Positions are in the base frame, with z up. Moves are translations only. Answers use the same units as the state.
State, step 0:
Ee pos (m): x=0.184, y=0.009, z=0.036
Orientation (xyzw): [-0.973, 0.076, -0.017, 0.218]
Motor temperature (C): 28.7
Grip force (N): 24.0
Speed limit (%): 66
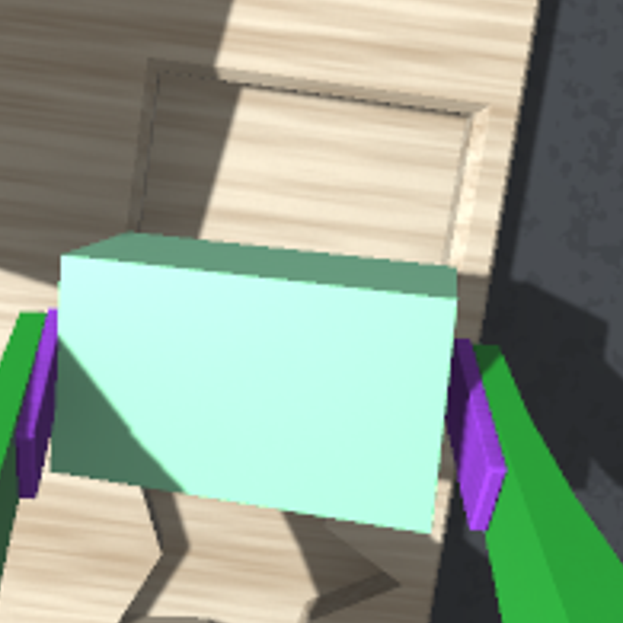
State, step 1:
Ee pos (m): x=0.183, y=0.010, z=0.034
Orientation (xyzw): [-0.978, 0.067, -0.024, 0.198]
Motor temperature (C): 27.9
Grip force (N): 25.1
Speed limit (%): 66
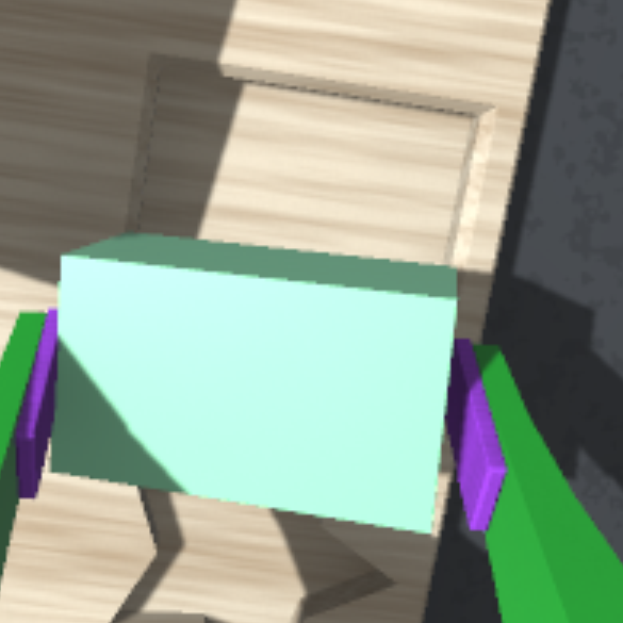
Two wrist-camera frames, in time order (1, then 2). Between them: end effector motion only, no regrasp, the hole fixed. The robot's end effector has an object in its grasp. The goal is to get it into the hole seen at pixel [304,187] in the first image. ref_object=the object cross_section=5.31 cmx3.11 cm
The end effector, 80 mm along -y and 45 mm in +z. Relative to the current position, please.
x=0.000, y=-0.080, z=0.045
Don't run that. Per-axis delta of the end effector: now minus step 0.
x=-0.001, y=0.001, z=-0.002
